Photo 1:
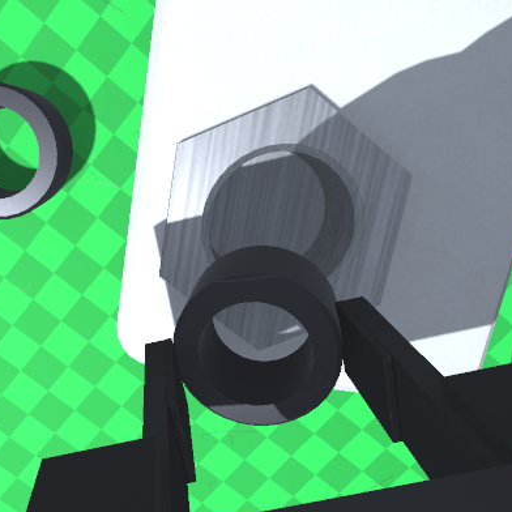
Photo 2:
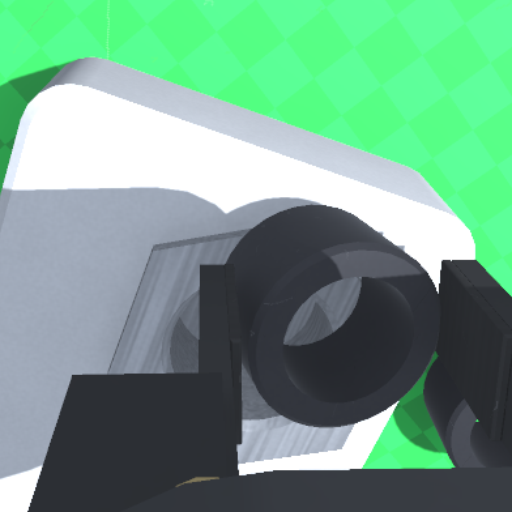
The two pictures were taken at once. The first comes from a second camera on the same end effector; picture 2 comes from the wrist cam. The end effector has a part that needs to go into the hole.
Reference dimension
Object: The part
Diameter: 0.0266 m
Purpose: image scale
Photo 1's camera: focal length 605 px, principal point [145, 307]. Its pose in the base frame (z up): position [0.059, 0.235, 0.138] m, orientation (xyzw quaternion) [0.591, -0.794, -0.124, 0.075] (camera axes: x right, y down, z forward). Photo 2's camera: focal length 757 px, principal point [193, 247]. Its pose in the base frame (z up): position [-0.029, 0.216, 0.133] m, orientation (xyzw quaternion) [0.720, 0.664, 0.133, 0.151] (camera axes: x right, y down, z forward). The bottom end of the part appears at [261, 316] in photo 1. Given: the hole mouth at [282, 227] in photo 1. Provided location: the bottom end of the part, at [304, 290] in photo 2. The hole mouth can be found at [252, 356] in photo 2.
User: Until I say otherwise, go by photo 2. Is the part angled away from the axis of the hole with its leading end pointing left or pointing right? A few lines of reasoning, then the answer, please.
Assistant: Leading end at [304, 290]
10 mm back along its center line: [330, 320]
If it were straight, that would be at [313, 324]
The difference has a component of 17.4 px right
At about 7.47 px/mm, that's 17.4 / 7.47 = 2.3 mm
Its tail end leans asin(2.3 / 10) = 13° that way, so its leading end points left
=> Left
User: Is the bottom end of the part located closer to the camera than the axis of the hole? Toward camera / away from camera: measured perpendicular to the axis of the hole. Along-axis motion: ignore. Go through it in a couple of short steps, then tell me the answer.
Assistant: Photo 2: leading end at [304, 290], hole at [252, 356]
Photo 1: leading end at [261, 316], hole at [282, 227]
Let g be the gap along the axis, d the offset away from photo 2's camera, and s the offset to the right in photo 2
s ≈ 9.6 mm
In photo 2 it looks -8.6 mm out along the axis: 0.52 g + 0.85 d - 0.06 s = -8.6
In photo 1 it looks 7.8 mm out along the axis: 0.25 g - 0.86 d - 0.44 s = 7.8
Solving: g = 5.0 mm, d = -12.5 mm
=> Yes
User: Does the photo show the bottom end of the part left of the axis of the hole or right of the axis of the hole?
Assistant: Right
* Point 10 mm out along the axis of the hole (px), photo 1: [293, 237]
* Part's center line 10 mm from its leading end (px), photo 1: [257, 338]
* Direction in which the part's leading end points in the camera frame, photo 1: [0.24, -0.36, 0.90]
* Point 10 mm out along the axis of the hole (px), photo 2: [257, 391]
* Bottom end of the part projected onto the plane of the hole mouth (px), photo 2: [300, 276]
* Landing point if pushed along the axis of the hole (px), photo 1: [257, 308]
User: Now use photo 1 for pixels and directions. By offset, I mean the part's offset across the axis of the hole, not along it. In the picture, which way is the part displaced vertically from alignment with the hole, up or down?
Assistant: Down
